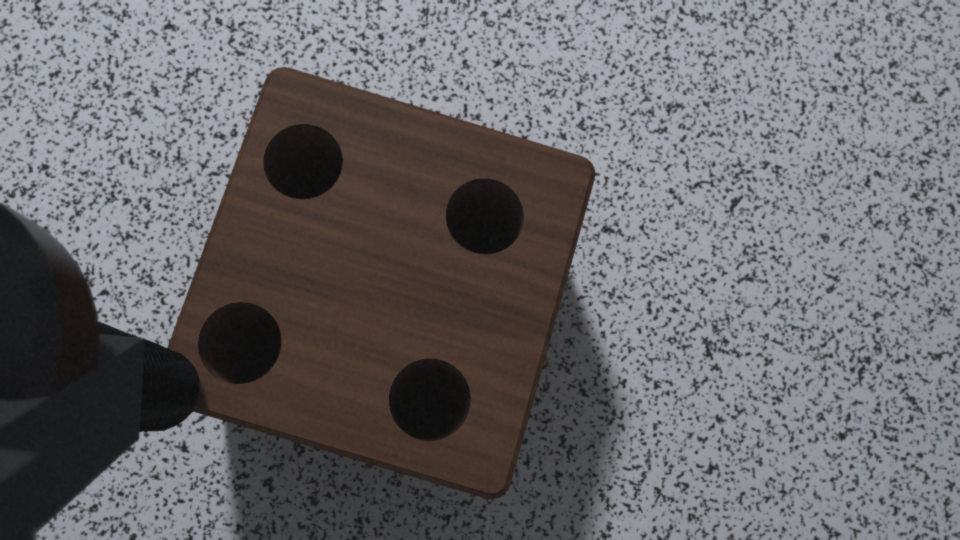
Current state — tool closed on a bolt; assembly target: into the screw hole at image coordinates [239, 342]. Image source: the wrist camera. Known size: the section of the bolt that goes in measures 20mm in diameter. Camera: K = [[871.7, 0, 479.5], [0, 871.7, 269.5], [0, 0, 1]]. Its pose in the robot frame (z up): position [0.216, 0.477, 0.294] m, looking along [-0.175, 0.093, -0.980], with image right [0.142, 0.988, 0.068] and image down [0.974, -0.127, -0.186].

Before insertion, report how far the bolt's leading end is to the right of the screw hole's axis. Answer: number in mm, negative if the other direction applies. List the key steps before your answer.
Tip at (159, 389), screw hole at (239, 342)
Gap along the axis ≈ 3.2 mm
Pushed straight in, it lands at (163, 390)
Its miss has a component of 73.3 px to the left
Scale that way ≈ 4.16 px/mm
Offset = 73.3 / 4.16 = 17.6 mm
So: -17.6
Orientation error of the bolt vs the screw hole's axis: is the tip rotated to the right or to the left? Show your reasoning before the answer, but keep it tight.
Tip at (159, 389)
10 mm back along its center line: (148, 387)
If it were straight, that would be at (147, 387)
The difference has a component of 1.5 px to the right
At about 4.48 px/mm, that's 1.5 / 4.48 = 0.3 mm
Its back end leans asin(0.3 / 10) = 2° that way, so its tip points to the left
So: left
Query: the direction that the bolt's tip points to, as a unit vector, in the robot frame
[-0.01, -0.03, -1.00]
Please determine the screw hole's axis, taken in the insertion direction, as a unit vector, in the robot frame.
[0.00, 0.00, -1.00]
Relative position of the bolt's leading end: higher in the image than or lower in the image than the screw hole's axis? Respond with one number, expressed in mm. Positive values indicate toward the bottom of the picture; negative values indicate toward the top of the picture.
11.7
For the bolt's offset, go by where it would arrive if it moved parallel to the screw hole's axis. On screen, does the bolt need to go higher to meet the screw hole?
Yes
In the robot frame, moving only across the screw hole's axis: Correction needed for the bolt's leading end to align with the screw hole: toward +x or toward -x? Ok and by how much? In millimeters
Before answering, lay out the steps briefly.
Move to the right ≈ 17.6 mm, along [0.14, 0.99, 0.00]
Move toward the bottom of the picture ≈ -11.7 mm, along [0.99, -0.14, 0.00]
x: 17.6 × 0.14 + -11.7 × 0.99 = -9.1 mm
So: -x, 9.1 mm
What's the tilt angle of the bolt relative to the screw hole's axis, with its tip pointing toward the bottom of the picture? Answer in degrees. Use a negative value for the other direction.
0
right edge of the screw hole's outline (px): (281, 343)
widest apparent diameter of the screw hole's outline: 85 px
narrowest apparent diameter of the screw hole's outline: 80 px
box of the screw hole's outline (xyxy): [198, 302, 281, 383]
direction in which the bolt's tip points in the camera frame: [-0.10, 0.18, 0.98]
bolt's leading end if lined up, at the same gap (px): (237, 341)
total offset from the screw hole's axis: 21.2 mm
